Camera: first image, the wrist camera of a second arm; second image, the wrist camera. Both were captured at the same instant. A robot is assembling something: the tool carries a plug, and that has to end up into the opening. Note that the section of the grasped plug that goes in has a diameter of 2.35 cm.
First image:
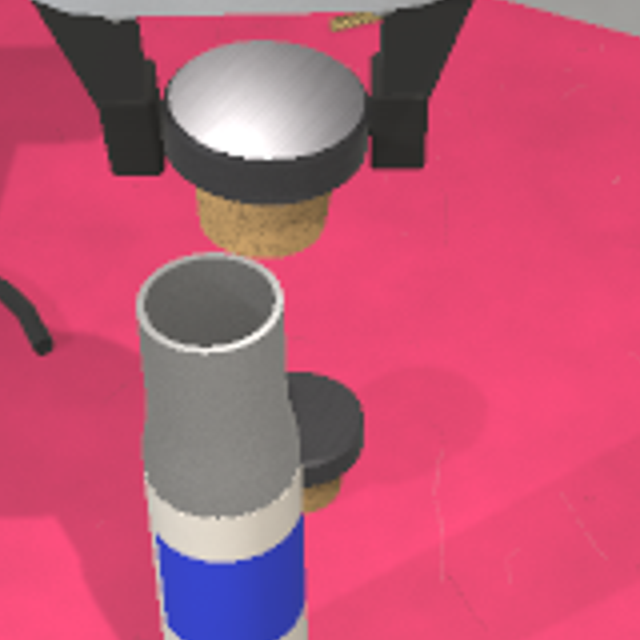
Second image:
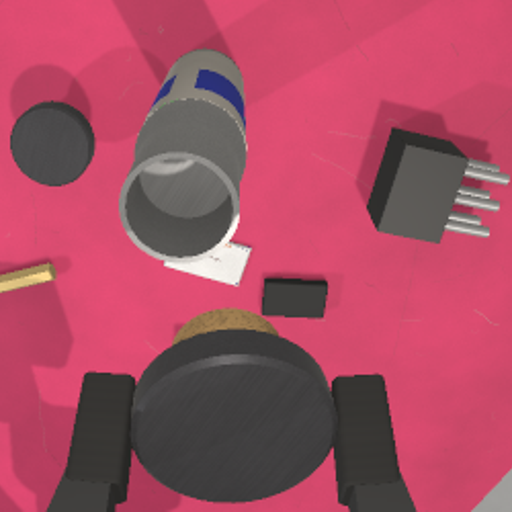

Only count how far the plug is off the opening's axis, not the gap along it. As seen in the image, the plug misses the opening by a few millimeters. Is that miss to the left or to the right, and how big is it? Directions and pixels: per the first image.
To the right, 10.2 mm

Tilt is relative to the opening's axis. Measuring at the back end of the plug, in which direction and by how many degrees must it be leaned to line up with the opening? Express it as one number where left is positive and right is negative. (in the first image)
+4°

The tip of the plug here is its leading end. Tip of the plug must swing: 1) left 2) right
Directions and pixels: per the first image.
2

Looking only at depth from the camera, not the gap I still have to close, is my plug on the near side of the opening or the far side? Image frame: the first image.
It's on the near side.

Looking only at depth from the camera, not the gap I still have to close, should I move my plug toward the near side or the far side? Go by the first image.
Toward the far side.

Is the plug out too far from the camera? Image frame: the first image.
No
